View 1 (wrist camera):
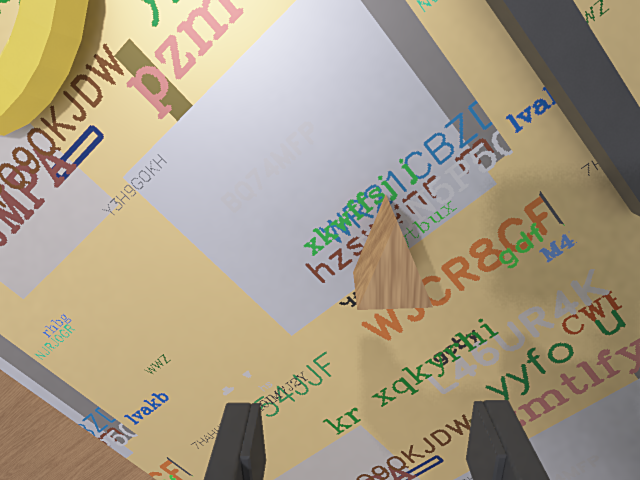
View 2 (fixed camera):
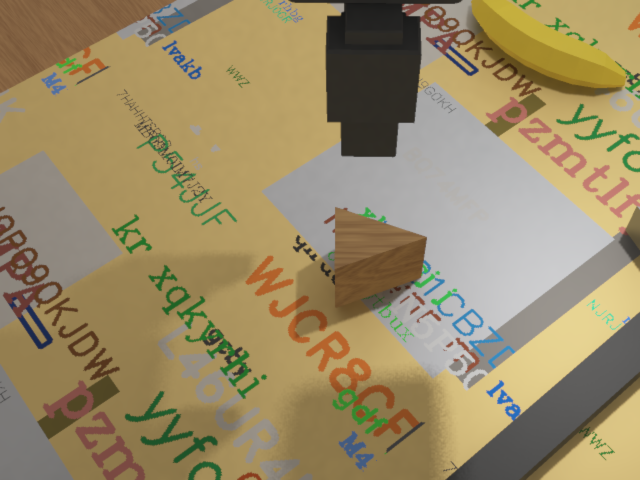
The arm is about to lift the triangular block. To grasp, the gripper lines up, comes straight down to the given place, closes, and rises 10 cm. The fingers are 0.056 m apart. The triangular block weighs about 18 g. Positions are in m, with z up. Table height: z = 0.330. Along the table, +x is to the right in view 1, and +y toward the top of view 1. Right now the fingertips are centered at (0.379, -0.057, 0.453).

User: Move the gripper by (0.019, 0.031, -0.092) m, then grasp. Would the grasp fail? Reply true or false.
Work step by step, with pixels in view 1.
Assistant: Open fingertips: (332, 214) and (459, 212)
Their height above the table: 0.031 m
Way in: clear.
The fingers overlap it by 0.007 m from their tips.
Width at the pads: 0.007 m
Once gripped, the pads press on it about 20° from head-on.
Weight: about 18 g
Center of mass: (390, 262), 0.024 m horizontally from the middle of where it's gripped
The pads can hold that.
Answer: false
